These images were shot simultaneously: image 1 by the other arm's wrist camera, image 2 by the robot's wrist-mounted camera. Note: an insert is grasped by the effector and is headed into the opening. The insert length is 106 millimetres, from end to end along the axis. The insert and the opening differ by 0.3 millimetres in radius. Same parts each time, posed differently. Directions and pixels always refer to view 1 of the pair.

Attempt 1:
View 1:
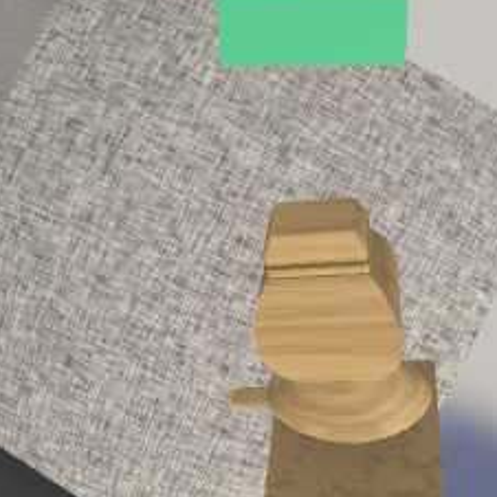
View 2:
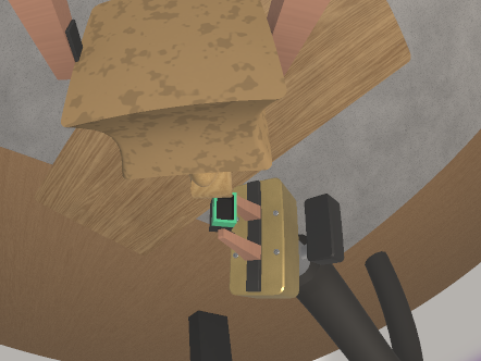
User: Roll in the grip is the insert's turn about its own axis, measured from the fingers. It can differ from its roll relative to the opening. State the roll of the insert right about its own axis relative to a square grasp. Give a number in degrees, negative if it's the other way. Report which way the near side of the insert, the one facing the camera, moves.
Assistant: -1

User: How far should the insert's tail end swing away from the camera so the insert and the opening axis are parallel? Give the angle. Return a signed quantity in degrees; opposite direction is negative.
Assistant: -13

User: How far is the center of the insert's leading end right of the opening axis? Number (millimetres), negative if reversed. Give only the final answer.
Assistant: -0.6

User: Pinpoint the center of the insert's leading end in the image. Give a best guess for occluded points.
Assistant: [313, 216]

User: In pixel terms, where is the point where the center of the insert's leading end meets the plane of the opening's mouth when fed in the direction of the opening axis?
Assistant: [310, 43]

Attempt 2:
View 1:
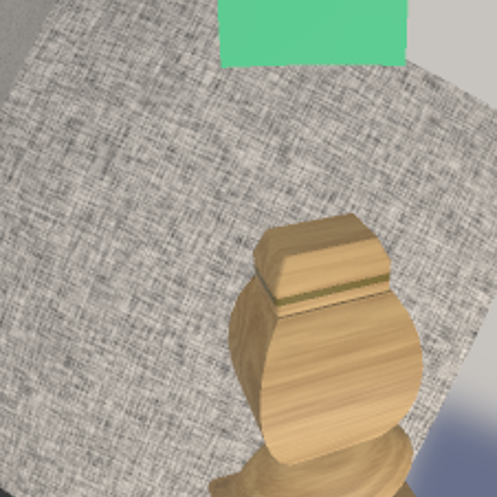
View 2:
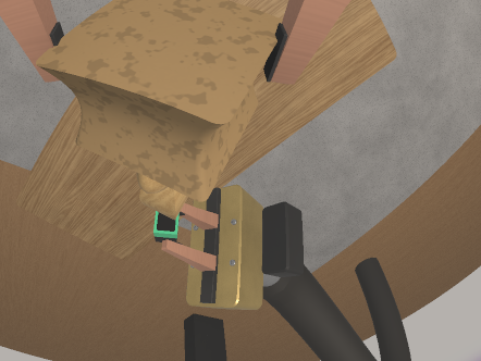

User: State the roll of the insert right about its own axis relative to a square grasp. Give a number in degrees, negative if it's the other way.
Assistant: 27

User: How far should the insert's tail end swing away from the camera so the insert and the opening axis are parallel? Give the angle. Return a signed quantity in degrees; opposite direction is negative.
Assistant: 0

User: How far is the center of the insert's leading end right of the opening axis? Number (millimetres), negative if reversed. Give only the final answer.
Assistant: 0.5

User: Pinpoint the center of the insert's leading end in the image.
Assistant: [320, 233]

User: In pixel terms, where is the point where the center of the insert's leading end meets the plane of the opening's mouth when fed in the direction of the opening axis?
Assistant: [318, 58]

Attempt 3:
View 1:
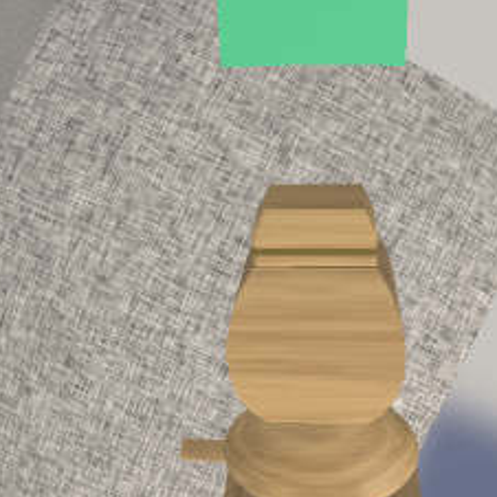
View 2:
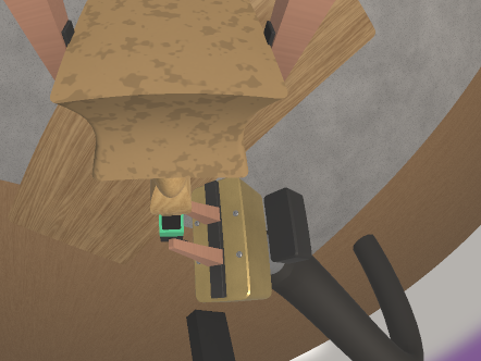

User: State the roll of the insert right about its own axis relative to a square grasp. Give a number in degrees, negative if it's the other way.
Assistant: -3

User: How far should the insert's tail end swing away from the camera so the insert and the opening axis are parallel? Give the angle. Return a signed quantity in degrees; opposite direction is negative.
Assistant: 0

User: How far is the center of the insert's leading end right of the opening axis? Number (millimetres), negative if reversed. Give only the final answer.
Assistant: -0.3

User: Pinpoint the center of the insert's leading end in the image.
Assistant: [314, 195]

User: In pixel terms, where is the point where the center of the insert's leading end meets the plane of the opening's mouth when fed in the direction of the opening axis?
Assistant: [312, 54]
